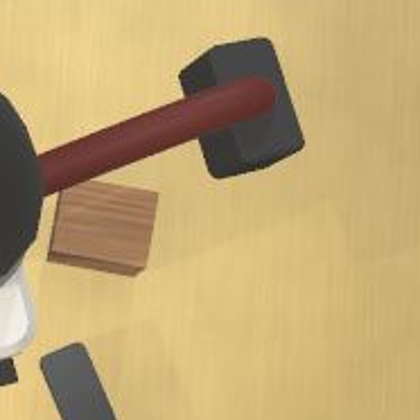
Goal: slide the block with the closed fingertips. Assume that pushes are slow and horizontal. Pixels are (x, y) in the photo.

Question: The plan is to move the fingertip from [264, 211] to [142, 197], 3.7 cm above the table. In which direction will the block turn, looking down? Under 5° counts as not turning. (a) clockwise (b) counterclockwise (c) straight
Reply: b
